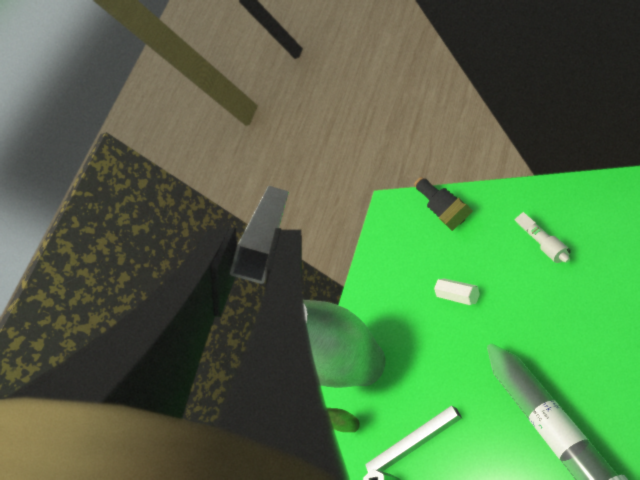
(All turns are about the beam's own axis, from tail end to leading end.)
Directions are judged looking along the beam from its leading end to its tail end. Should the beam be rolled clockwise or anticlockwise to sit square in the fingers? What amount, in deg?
Clockwise, 16 deg
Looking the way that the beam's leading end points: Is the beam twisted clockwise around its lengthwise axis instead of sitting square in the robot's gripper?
Yes
